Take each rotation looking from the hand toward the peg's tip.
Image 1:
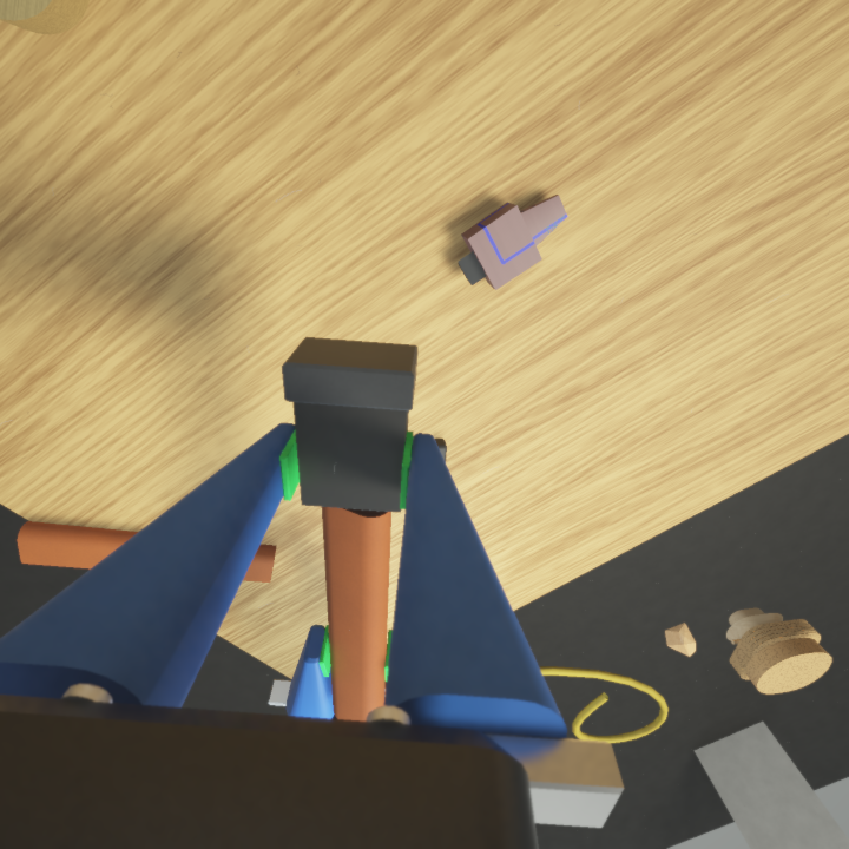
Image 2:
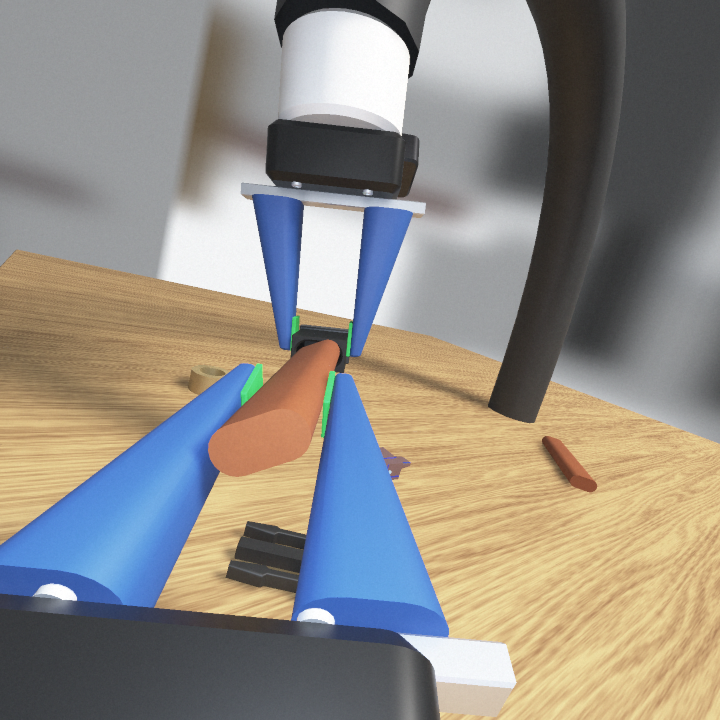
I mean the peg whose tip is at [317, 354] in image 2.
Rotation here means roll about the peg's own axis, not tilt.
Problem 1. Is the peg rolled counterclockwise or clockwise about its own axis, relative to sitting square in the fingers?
counterclockwise
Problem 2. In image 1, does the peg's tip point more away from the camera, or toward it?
toward
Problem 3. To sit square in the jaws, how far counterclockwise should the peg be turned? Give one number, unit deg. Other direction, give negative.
-24.6
